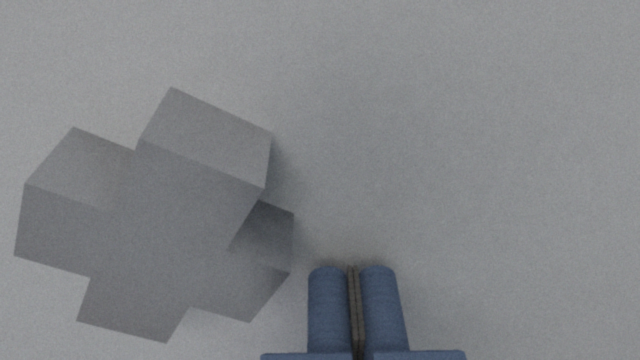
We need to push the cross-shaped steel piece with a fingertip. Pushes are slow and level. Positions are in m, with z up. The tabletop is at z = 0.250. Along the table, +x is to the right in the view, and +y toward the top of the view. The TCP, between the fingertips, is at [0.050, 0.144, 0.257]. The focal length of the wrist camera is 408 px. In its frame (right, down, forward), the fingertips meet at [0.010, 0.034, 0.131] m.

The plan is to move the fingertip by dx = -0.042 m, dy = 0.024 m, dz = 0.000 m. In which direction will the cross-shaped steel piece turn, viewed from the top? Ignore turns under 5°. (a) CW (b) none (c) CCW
b
